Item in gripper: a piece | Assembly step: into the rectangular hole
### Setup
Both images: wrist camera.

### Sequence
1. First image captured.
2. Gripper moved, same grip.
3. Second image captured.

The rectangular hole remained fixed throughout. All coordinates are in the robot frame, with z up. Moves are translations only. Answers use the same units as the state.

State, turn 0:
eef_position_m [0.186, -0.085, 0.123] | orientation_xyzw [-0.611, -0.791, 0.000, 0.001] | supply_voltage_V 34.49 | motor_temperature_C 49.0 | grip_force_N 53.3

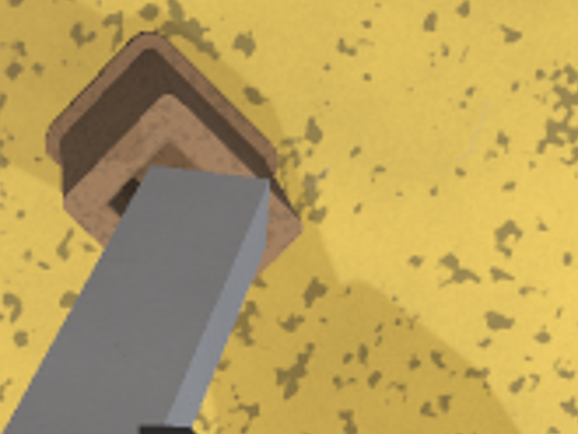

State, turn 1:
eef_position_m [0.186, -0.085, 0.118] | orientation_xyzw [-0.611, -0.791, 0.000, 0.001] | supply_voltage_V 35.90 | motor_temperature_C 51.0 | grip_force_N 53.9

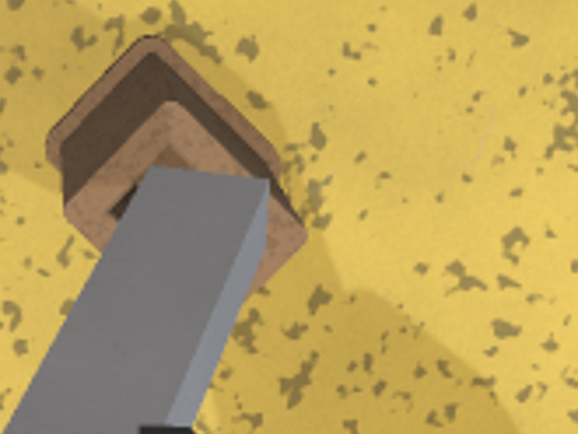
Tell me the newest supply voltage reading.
35.90 V

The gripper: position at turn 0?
[0.186, -0.085, 0.123]
